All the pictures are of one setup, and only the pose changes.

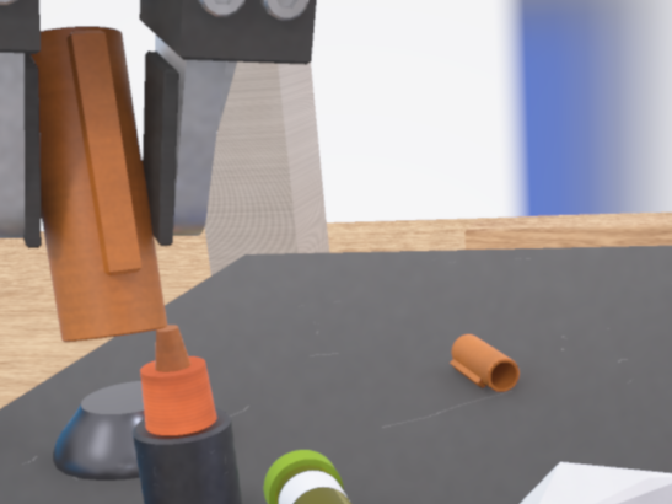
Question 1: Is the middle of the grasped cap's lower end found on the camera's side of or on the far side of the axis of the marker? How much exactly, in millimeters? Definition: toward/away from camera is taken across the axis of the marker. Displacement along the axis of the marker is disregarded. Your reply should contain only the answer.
Camera's side, 15.5 mm
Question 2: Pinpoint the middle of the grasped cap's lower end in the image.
(115, 334)

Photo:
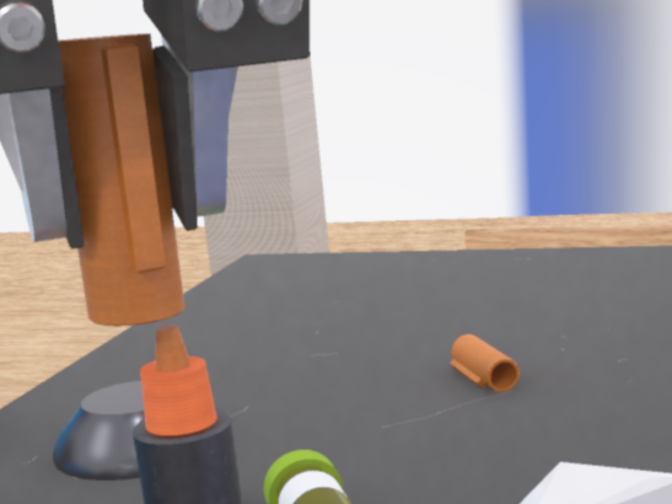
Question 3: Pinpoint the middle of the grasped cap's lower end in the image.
(137, 313)

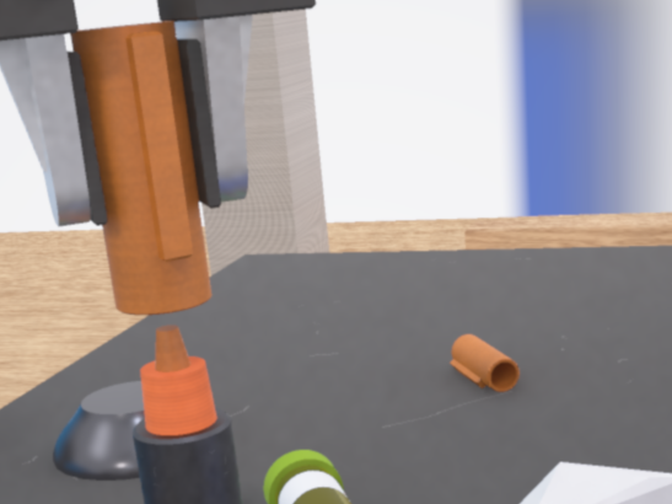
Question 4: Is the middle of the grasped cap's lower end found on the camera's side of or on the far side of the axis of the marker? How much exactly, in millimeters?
0.0 mm
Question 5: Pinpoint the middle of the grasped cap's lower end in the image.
(164, 302)

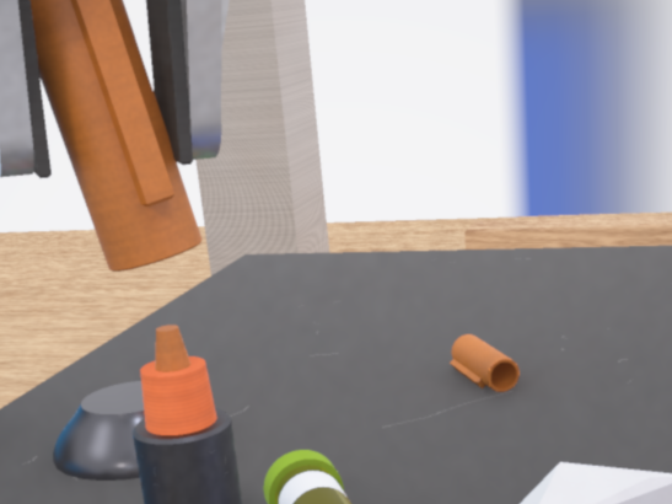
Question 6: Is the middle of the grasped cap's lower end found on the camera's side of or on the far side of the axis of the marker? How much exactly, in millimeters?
Camera's side, 0.2 mm
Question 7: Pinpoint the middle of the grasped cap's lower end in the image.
(156, 255)

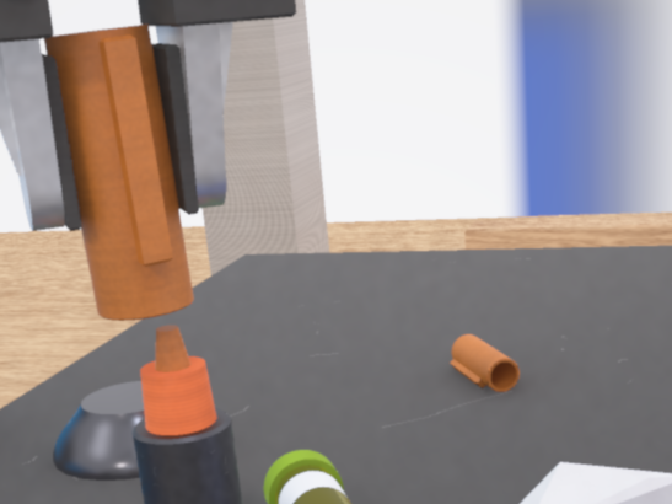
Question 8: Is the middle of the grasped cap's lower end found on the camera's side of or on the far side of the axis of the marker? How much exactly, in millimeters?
Camera's side, 0.4 mm
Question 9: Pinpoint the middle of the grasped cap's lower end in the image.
(146, 306)

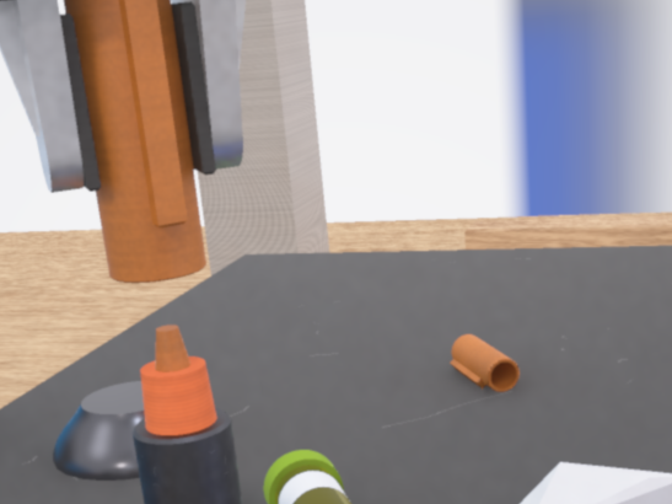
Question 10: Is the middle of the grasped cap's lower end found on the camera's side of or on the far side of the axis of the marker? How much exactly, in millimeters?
0.0 mm
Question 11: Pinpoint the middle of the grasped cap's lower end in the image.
(158, 271)

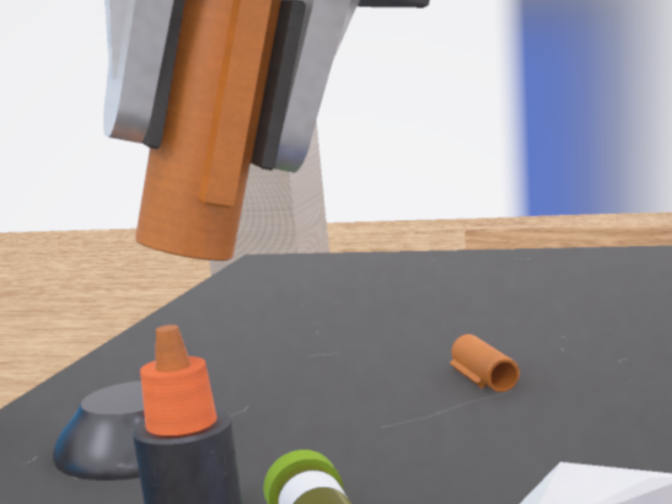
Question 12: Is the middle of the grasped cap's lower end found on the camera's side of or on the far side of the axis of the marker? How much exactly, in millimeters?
Camera's side, 3.0 mm
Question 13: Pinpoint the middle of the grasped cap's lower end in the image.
(184, 249)

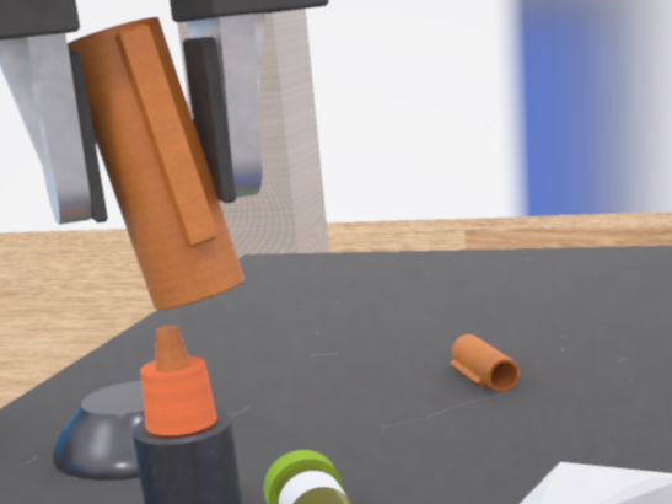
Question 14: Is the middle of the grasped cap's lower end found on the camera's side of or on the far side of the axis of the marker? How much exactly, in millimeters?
Far side, 1.5 mm
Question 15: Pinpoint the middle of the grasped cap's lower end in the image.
(200, 294)
